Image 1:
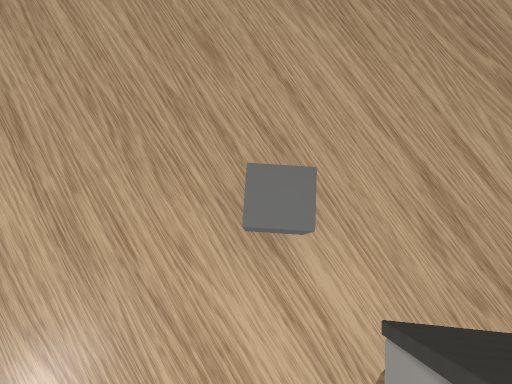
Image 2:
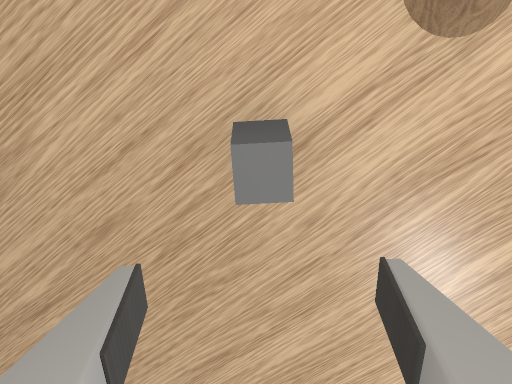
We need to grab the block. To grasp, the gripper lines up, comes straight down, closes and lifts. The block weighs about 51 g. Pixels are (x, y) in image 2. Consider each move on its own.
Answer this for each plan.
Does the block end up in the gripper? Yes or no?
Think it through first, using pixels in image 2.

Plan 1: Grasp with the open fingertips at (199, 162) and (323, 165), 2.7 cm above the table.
Way in: clear.
The fingers overlap it by 1.6 cm from their tips.
Width at the pads: 3.5 cm
Once gripped, the pads press on it head-on.
Weight: about 51 g
Center of mass: (262, 160), 0.1 cm horizontally from the middle of where it's gripped
The pads can hold that.
Answer: Yes

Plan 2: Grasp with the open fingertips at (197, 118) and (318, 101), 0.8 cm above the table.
Way in: clear.
The fingers overlap it by 3.4 cm from their tips.
They only catch its edge, so the first finger pushes it aside.
Answer: No

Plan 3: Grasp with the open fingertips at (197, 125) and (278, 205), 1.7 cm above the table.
Way in: clear.
The fingers overlap it by 2.6 cm from their tips.
They meet a corner or a slope.
That's too steep for friction to hold.
Answer: No

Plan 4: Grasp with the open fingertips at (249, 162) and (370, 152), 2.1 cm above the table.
Way in: a finger hits the block at (248, 189).
Answer: No

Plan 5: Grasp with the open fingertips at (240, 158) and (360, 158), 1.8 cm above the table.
Way in: a finger hits the block at (237, 187).
Answer: No
